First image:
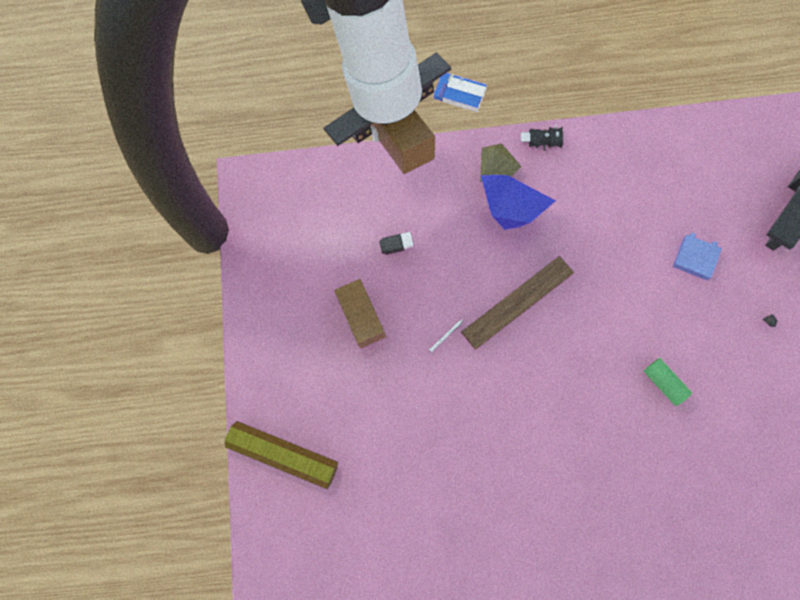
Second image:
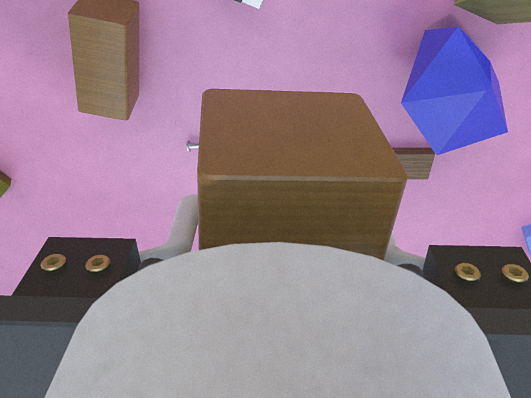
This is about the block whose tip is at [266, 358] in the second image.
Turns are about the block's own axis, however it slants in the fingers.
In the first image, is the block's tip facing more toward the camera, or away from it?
Toward

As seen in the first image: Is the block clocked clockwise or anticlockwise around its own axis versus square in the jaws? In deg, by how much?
7° clockwise

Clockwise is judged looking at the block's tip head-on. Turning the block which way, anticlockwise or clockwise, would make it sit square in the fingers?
Anticlockwise
